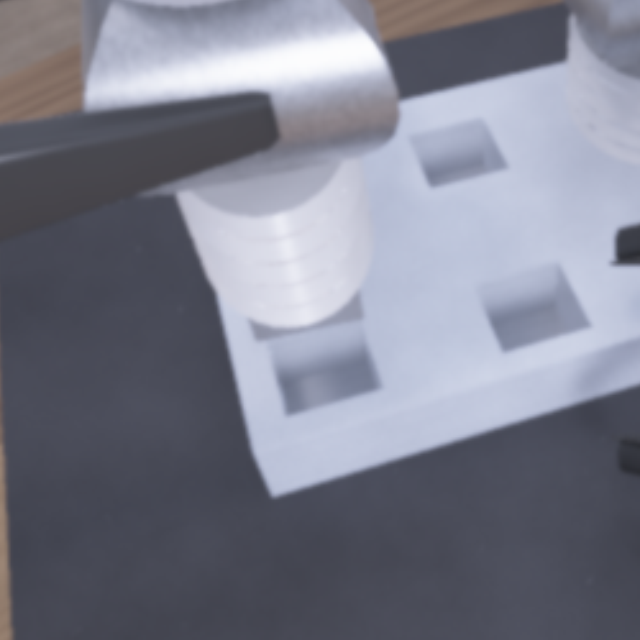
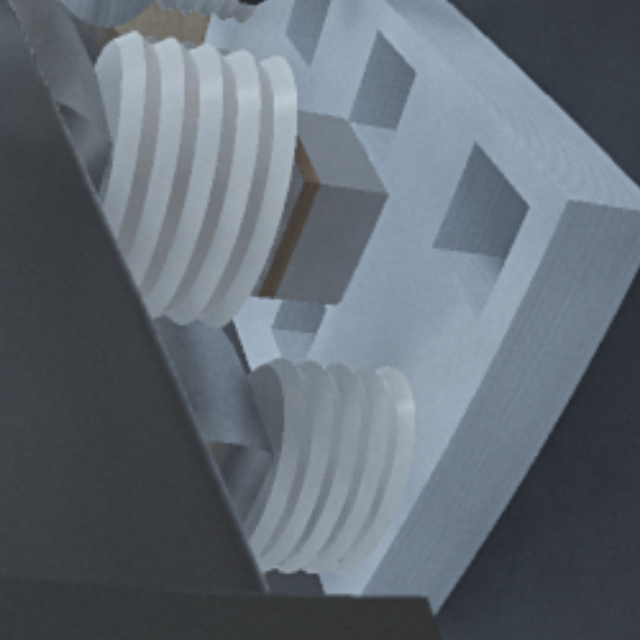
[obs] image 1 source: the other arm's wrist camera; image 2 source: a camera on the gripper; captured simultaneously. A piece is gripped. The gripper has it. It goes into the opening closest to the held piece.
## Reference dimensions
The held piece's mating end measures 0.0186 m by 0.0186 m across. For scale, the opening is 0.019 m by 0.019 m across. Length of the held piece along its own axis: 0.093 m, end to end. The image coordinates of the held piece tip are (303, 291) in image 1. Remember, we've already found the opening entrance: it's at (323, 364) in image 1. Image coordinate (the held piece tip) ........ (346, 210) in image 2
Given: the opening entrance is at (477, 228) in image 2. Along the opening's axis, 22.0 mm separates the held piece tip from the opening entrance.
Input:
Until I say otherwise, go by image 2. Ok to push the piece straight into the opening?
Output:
Not yet. Roll the piece 4 degrees counterclockwise, as seen from its rear end. Then slide it straight in.
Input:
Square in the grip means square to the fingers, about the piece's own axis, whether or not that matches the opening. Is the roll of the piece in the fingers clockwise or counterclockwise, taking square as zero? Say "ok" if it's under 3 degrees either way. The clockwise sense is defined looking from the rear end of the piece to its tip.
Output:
ok
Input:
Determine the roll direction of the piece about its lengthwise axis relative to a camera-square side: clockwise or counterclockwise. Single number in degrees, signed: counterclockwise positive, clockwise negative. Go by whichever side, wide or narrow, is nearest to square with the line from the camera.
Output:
-32
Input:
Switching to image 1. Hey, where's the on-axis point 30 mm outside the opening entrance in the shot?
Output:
(295, 261)
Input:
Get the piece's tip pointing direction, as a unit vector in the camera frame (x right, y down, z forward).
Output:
[0.02, 0.60, 0.80]
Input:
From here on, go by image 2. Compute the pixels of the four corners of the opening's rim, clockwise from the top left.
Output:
(475, 140), (529, 206), (477, 320), (431, 248)
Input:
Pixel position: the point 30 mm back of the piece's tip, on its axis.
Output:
(140, 182)
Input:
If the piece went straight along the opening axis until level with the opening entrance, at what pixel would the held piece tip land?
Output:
(477, 229)
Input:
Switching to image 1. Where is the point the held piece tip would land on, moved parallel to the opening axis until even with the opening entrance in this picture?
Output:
(323, 364)
